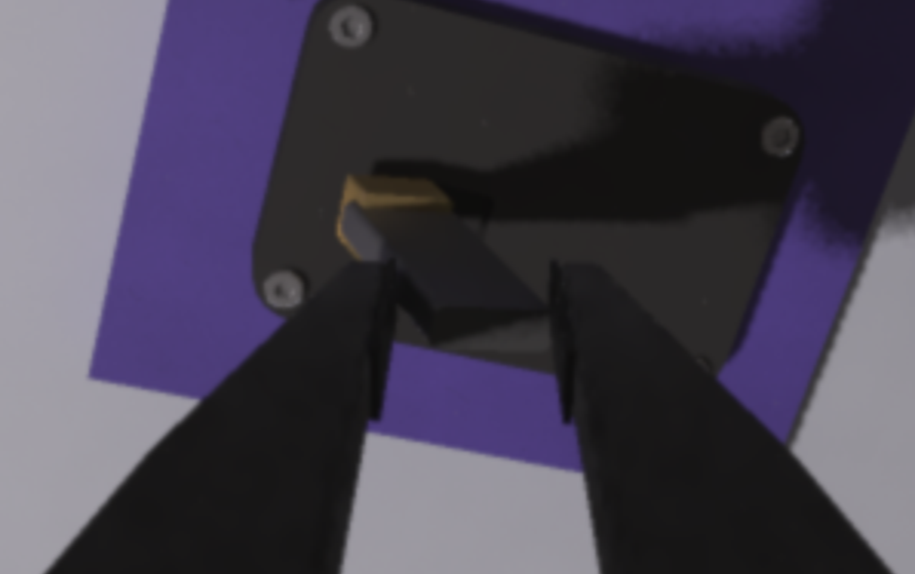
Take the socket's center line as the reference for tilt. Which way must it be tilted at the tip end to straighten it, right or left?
right
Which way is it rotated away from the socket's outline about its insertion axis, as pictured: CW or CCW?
CCW
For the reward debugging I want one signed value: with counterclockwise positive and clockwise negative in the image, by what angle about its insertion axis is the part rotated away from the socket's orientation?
5°
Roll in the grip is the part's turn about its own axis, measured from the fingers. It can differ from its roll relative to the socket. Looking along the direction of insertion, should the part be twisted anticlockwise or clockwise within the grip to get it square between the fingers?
anticlockwise
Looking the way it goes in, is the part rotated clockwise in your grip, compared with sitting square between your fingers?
Yes
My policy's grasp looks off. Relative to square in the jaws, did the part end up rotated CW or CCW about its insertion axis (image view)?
CW
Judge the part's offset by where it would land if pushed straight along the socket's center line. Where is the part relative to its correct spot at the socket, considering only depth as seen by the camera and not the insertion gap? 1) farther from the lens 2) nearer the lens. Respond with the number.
2
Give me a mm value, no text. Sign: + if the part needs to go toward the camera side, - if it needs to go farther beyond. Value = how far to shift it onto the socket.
-7.0
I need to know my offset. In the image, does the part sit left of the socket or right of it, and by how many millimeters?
Left of it, 7.1 mm
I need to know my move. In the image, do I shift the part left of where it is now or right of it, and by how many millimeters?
Right of it, 7.1 mm
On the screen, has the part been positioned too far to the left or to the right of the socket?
It has been positioned too far to the left.
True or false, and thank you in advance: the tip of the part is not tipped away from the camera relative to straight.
True
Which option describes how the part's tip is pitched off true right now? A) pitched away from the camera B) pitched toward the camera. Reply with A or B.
B
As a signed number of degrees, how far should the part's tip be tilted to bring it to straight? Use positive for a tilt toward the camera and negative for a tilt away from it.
-8°
